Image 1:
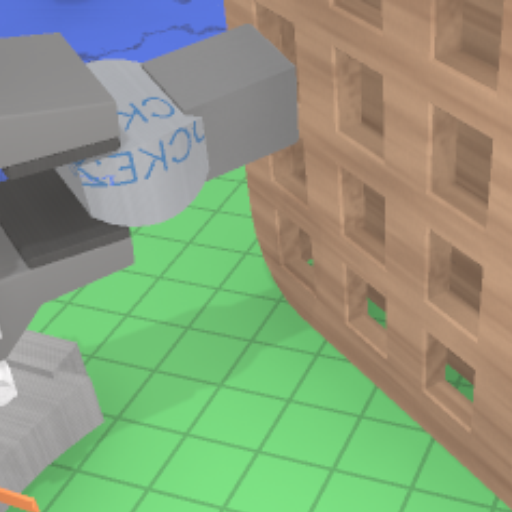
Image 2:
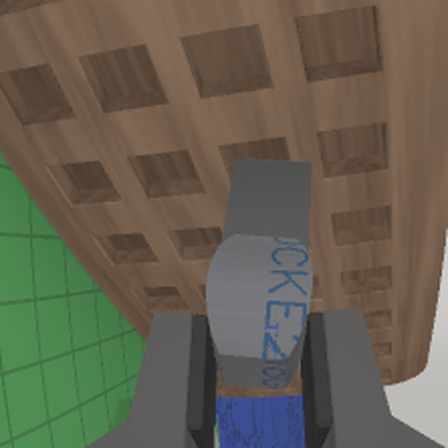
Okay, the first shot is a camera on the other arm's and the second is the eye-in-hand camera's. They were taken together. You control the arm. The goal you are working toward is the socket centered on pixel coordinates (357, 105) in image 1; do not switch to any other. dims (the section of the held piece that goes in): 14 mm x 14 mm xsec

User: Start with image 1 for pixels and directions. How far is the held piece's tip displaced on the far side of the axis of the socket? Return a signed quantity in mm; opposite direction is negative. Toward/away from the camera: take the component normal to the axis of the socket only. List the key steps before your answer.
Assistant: Image 1: leading end at [276, 82], socket at [357, 105]
Image 2: leading end at [273, 183], socket at [257, 166]
Let g be the gap along the axis, d the offset away from image 1's camera, and s the offset downward in image 1
s ≈ -7.4 mm
In image 1 it looks 12.1 mm out along the axis: 0.86 g + 0.5 d + 0.01 s = 12.1
In image 2 it looks 3.3 mm out along the axis: 0.72 g - 0.53 d + 0.45 s = 3.3
Solving: g = 12.0 mm, d = 3.8 mm
Answer: 3.8
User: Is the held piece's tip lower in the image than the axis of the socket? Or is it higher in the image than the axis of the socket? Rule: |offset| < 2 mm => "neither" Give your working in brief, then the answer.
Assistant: Leading end at [276, 82], socket at [357, 105]
Gap along the axis ≈ 11.9 mm
Pushed straight in, it lands at [334, 64]
Its miss has a component of 47.0 px up in the image
Scale that way ≈ 6.35 px/mm
Offset = 47.0 / 6.35 = 7.4 mm
Answer: higher
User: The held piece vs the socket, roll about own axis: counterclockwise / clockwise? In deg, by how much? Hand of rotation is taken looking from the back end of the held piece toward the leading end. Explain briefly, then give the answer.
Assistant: Across its leading end, its midline runs from [273, 45] to [278, 117]
Matched to the socket, that would run from [269, 42] to [282, 120]
So it's rolled about 11° clockwise
Answer: clockwise, 11 degrees
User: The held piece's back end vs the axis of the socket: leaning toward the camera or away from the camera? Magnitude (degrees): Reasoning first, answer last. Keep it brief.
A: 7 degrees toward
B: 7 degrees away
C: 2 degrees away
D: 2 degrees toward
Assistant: Leading end at [276, 82]
30 mm back along its center line: [115, 147]
If it were straight, that would be at [111, 135]
The difference has a component of 1.8 px away from the camera
At about 1.8 px/mm, that's 1.8 / 1.8 = 1.0 mm
Its back end leans asin(1.0 / 30) = 2° that way, so its leading end points toward the camera
Answer: C
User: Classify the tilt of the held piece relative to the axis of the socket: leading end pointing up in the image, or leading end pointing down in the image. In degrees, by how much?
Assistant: up, 4 degrees
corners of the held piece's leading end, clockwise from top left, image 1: [252, 24], [295, 66], [298, 138], [258, 97]
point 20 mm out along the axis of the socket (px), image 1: [257, 140]
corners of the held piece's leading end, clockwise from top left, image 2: [237, 157], [309, 161], [305, 207], [240, 203]
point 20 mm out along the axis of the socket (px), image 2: [254, 240]
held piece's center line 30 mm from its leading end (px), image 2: [258, 324]
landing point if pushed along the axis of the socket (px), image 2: [273, 141]
